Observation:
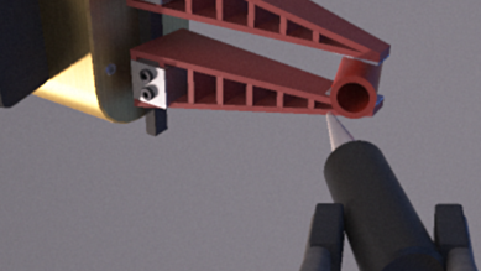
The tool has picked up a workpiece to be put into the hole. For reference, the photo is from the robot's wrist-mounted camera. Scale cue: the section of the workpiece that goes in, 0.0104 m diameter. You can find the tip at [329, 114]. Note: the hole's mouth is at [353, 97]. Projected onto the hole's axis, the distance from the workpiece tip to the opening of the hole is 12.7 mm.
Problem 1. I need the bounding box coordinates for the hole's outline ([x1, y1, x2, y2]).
[336, 82, 369, 112]
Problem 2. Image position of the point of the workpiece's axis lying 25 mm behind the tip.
[346, 150]
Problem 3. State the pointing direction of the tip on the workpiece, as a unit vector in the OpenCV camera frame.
[-0.28, -0.41, 0.87]
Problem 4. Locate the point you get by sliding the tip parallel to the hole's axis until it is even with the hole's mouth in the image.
[334, 98]
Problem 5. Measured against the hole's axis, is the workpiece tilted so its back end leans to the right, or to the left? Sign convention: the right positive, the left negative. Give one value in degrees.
18
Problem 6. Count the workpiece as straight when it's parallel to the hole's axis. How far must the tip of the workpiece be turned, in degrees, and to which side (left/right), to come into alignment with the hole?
18 degrees, right
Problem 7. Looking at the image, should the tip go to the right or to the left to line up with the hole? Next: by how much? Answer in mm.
5.9 mm right
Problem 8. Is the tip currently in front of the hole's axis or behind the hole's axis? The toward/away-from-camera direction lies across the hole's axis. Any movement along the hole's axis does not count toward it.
behind
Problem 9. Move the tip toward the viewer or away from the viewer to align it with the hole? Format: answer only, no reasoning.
toward
